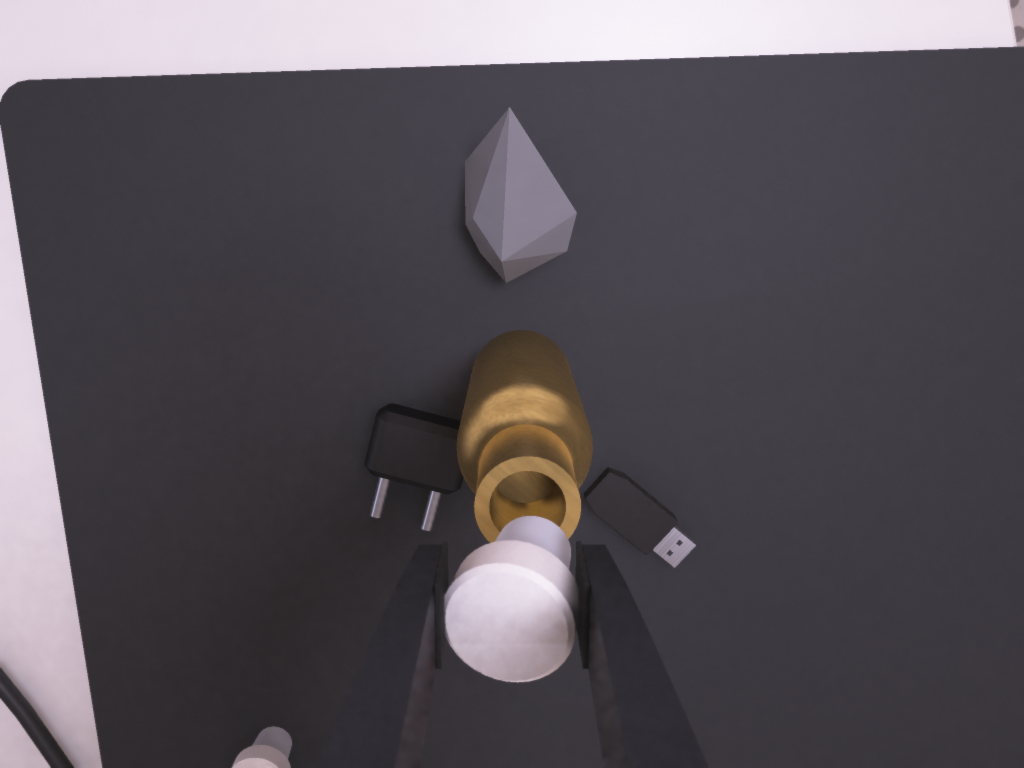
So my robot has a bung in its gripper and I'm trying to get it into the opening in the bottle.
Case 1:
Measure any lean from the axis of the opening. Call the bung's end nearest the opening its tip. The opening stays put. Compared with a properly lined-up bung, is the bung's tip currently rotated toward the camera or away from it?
The tip is rotated 5° toward the camera.
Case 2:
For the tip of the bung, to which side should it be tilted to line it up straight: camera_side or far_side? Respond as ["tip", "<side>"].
["tip", "far_side"]
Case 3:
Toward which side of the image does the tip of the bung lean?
Right
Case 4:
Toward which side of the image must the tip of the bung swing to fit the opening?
Left
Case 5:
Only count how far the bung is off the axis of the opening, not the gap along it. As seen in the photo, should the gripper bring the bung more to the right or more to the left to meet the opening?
It should bring it more to the left.
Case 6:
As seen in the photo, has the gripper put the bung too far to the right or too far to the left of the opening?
It has put it too far to the right.
